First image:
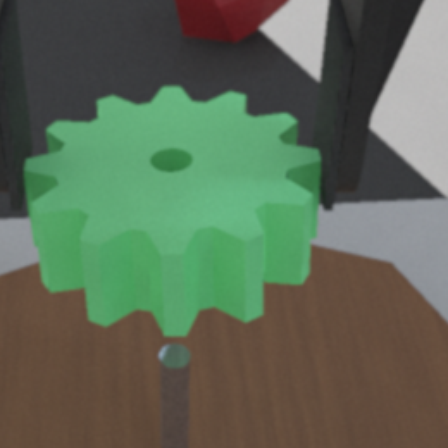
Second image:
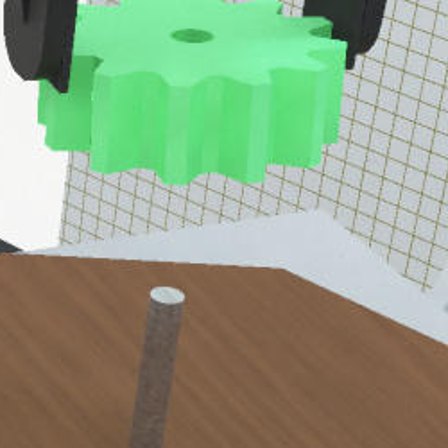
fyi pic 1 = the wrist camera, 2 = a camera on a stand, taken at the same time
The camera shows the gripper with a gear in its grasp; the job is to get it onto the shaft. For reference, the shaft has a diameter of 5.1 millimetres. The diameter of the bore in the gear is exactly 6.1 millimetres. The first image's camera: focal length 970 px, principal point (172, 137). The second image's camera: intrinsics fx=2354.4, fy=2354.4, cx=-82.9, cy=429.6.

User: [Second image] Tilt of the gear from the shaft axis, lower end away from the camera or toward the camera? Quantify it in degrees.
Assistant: toward, 4°
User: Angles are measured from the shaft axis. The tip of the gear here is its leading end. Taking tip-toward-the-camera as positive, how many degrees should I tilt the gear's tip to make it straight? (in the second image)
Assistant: -4 degrees
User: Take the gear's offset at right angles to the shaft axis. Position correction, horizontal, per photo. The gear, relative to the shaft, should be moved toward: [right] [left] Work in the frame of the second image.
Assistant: Right
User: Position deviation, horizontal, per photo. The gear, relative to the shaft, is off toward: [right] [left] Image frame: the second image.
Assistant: Left
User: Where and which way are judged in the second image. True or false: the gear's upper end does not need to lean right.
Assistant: false
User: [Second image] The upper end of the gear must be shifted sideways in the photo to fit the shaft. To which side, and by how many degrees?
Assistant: Right, 5°
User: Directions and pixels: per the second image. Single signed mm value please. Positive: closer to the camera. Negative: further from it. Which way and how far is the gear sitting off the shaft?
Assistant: -1.1
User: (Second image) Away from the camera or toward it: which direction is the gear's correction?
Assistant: Toward the camera.
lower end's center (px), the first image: (175, 236)
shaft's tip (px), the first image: (174, 355)
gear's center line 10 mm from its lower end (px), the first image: (172, 181)
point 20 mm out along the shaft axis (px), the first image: (175, 270)
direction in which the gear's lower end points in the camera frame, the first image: [0.04, 0.84, 0.54]
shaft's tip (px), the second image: (167, 295)
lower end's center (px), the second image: (186, 130)
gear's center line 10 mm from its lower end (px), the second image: (190, 61)
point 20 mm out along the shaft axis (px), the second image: (185, 171)
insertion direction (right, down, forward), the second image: [-0.07, 0.84, 0.53]
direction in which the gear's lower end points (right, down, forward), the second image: [0.00, 0.88, 0.47]
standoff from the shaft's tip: 25.8 mm
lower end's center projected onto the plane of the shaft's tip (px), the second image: (163, 291)
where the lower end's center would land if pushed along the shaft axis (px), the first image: (174, 349)
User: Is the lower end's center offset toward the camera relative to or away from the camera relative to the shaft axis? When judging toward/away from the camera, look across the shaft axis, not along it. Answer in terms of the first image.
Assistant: away
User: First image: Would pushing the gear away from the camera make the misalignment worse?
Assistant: Yes
